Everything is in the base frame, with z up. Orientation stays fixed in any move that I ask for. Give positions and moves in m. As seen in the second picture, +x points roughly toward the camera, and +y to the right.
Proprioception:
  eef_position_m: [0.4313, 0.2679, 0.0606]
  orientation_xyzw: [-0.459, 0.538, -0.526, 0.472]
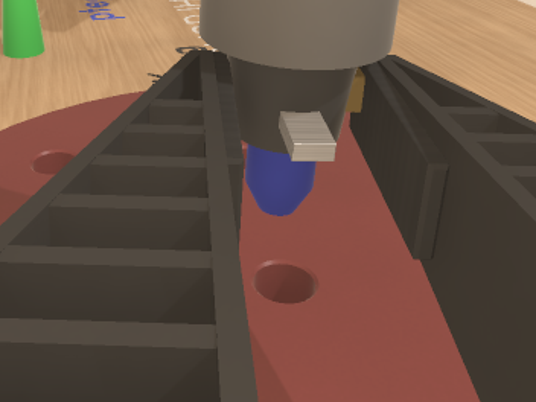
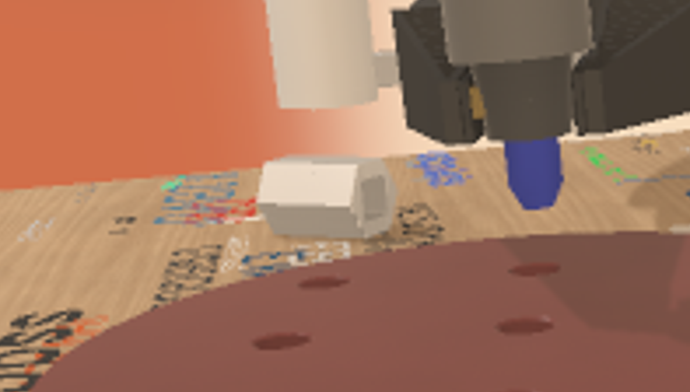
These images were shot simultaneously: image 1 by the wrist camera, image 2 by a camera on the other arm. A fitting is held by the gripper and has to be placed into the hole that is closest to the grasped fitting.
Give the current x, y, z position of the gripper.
[0.4313, 0.2679, 0.0606]
